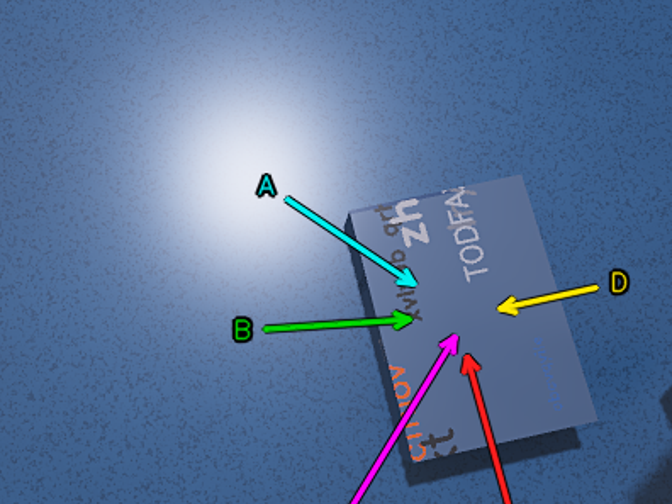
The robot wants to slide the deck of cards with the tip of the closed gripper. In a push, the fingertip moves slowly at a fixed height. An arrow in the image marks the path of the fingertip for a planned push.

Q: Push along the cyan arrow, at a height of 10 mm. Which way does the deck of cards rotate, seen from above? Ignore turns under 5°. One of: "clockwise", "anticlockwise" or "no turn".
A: clockwise
